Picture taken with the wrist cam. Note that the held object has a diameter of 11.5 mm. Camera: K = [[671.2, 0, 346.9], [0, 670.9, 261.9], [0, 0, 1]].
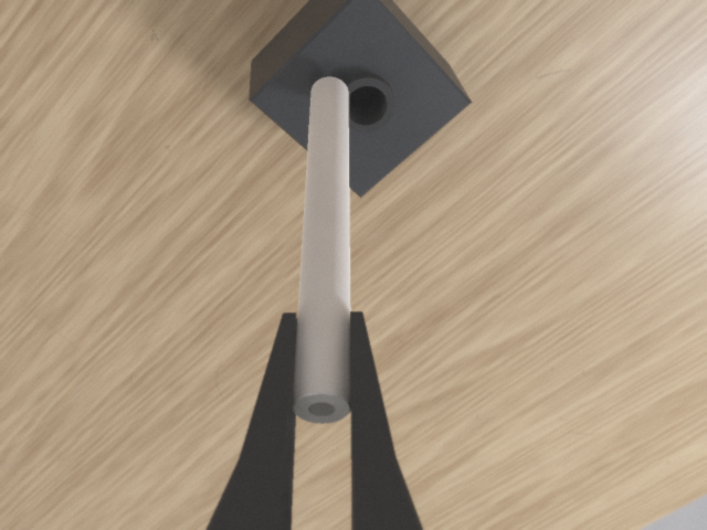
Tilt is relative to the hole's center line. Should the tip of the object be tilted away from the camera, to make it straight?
Yes
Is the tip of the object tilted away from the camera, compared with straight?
No
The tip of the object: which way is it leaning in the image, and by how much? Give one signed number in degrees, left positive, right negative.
-7°
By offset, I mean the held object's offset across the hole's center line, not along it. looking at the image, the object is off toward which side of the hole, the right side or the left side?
the left side
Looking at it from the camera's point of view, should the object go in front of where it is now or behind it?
behind
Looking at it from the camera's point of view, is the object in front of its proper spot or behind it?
front
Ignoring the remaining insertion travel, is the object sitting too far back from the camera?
No.
